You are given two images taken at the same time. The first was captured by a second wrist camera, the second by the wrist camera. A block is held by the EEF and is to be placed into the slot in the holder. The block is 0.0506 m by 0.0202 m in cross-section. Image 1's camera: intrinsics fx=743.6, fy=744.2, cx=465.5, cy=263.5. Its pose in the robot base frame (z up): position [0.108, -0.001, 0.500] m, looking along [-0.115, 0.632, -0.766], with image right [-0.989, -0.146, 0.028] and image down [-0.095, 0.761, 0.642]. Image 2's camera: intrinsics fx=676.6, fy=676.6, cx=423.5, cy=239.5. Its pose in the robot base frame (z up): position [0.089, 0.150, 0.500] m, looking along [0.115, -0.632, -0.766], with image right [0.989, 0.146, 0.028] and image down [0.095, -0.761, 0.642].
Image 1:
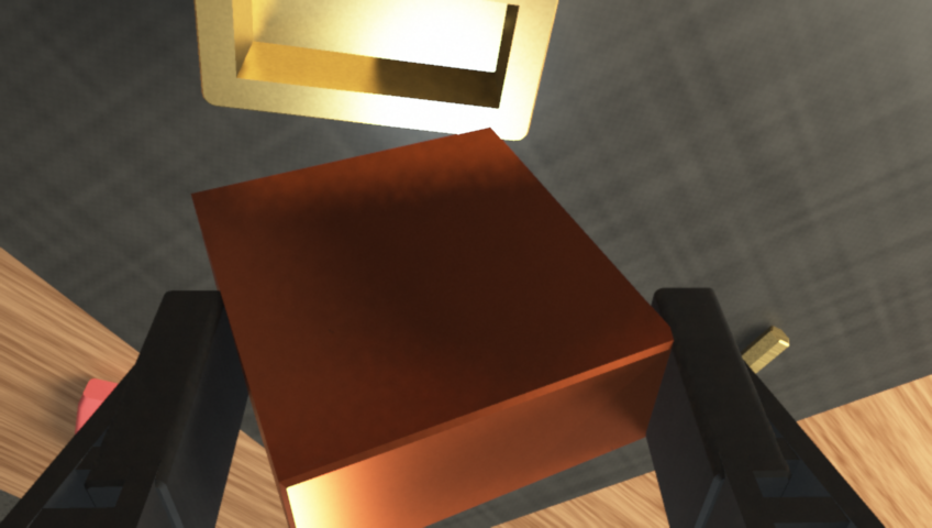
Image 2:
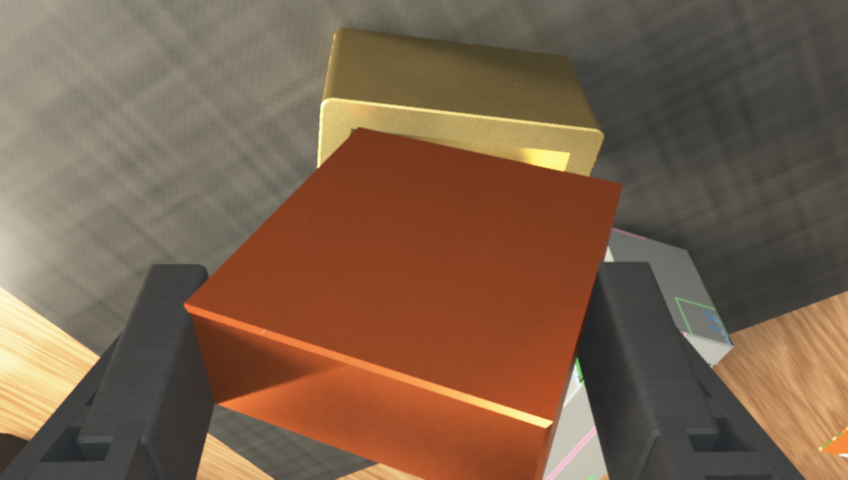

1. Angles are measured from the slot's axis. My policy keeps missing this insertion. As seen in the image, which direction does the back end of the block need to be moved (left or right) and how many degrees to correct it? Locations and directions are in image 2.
Right, 22 degrees
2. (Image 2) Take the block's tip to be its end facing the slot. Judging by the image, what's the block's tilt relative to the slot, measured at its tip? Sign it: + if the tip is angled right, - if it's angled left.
22°
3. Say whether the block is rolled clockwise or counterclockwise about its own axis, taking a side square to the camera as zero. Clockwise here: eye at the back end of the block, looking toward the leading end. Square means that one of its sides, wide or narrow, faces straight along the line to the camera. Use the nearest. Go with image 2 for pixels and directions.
counterclockwise
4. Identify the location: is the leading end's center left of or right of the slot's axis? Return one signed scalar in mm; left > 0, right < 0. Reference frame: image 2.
-5.0
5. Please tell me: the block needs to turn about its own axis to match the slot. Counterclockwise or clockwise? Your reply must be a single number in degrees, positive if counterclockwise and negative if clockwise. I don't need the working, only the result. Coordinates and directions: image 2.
-7
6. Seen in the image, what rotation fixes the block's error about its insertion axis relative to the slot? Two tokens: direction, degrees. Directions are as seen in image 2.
clockwise 7
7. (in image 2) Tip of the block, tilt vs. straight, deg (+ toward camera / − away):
-6°
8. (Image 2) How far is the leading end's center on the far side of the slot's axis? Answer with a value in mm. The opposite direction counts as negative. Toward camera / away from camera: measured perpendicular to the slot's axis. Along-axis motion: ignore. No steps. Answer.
-15.7
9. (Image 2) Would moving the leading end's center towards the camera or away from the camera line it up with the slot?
away
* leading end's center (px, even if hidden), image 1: x=354, y=205
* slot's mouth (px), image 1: x=374, y=42
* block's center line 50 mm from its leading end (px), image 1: x=478, y=426
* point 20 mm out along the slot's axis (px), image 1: x=366, y=91
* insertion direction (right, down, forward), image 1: [-0.03, -0.64, 0.77]
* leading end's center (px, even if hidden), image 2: x=480, y=197
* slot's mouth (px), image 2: x=454, y=178
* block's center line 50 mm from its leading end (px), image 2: x=370, y=385
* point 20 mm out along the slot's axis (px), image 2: x=459, y=231
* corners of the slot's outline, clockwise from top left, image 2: x=350, y=128, x=570, y=153, x=546, y=223, x=343, y=203
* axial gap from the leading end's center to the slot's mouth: 29.8 mm
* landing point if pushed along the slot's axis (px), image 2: x=468, y=119
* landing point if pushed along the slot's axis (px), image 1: x=367, y=119
